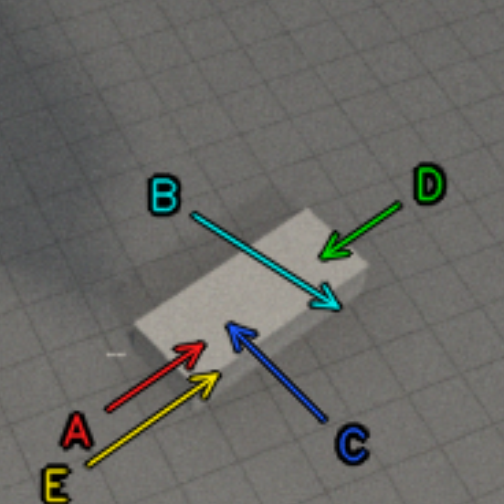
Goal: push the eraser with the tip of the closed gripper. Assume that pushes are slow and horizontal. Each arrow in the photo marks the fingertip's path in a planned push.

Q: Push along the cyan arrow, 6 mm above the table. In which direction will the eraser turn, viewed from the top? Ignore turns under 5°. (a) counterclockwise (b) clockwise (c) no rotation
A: b
